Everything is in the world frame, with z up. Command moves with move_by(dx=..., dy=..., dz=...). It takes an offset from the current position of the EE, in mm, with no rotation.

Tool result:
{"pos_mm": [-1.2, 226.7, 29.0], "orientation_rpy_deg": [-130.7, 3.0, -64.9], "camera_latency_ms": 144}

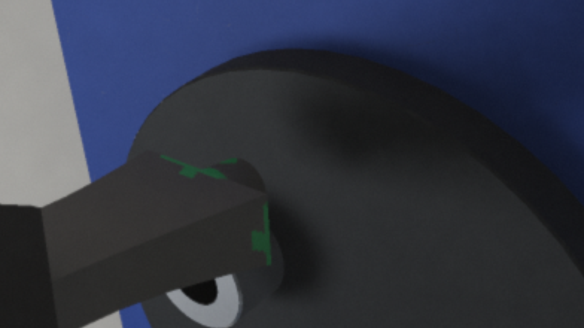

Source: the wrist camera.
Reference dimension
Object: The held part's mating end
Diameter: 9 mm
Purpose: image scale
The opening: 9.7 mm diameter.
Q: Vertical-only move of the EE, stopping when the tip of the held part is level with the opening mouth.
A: move_by(dx=0.0, dy=0.0, dz=-0.9)
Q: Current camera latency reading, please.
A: 144 ms
